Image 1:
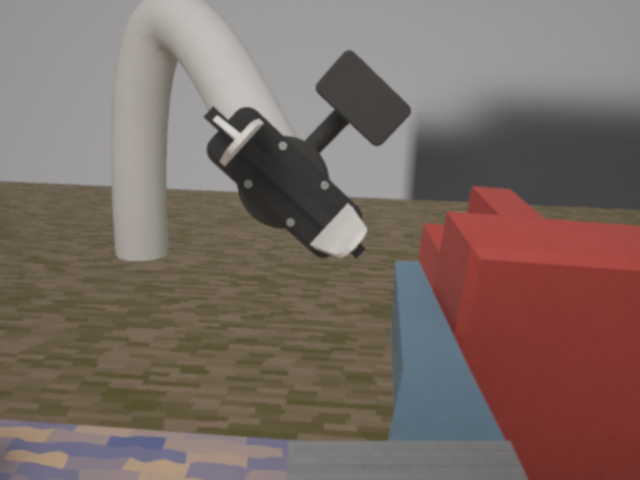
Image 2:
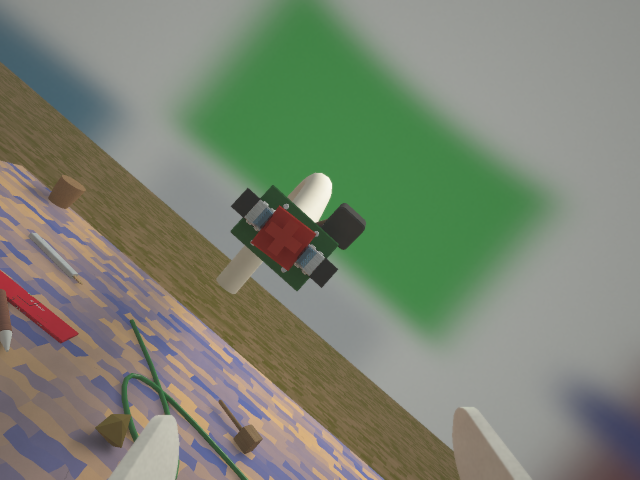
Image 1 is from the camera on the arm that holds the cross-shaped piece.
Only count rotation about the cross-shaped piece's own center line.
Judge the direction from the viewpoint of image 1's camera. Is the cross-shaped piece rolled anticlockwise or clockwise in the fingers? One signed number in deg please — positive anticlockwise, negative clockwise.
-5
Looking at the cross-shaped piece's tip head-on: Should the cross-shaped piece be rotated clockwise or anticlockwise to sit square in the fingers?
Clockwise
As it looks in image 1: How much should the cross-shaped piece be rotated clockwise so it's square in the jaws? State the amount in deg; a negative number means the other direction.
-5
